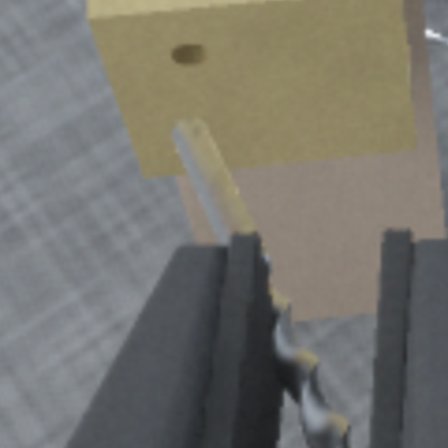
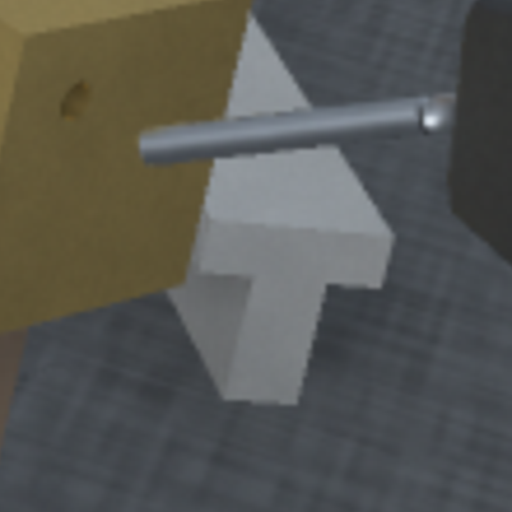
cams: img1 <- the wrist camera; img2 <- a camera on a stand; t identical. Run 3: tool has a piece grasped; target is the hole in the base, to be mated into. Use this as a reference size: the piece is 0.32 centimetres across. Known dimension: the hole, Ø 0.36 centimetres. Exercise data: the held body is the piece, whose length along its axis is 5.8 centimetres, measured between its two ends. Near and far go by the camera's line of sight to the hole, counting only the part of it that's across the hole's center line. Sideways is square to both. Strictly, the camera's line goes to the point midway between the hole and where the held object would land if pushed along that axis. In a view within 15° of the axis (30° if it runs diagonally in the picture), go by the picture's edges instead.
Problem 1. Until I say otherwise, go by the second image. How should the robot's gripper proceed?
Swing the piece's rear end 34 degrees toward the bottom of the picture, pivoting on its leading end. Then push it straight in.
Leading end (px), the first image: x=189, y=131
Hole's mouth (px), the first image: x=190, y=54
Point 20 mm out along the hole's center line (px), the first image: x=187, y=241
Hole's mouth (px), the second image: x=76, y=101
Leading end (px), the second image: x=144, y=147
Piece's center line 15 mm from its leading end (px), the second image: x=305, y=129
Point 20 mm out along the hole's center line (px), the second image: x=244, y=209
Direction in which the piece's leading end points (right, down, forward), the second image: [-0.85, 0.21, 0.49]
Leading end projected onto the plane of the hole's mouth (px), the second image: x=75, y=102
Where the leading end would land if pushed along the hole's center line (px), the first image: x=190, y=55
